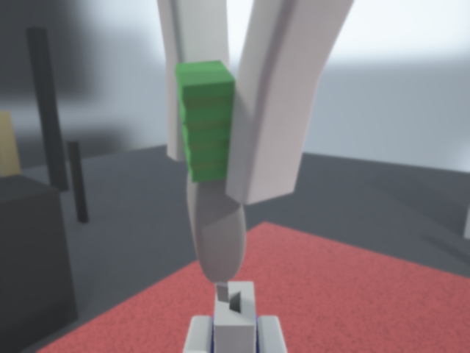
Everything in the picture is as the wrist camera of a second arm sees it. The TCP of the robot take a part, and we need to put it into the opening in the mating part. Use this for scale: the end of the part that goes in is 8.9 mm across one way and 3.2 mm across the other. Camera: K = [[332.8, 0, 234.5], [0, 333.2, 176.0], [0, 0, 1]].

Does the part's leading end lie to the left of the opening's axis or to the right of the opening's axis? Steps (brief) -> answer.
Tip at (221,293), opening at (235,301)
Gap along the axis ≈ 3.2 mm
Pushed straight in, it lands at (221,301)
Its miss has a component of 13.4 px to the left
Scale that way ≈ 3.17 px/mm
Offset = 13.4 / 3.17 = 4.2 mm
Final answer: Left

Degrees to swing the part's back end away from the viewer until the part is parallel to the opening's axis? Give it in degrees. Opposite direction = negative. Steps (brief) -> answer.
If it were straight, the part would be seen about 49° from end-on
It's seen about 39° from end-on
Its back end leans 49 - 39 = 10° toward the viewer, so its tip points away from the viewer
Final answer: +10

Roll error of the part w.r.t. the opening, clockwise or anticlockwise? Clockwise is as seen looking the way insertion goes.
Anticlockwise

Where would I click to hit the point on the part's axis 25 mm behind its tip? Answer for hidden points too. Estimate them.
(216,232)

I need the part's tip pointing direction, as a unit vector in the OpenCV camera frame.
[0.03, 0.85, 0.53]

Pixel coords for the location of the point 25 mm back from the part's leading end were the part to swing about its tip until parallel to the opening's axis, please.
(220,222)

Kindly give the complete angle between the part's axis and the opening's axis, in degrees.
10
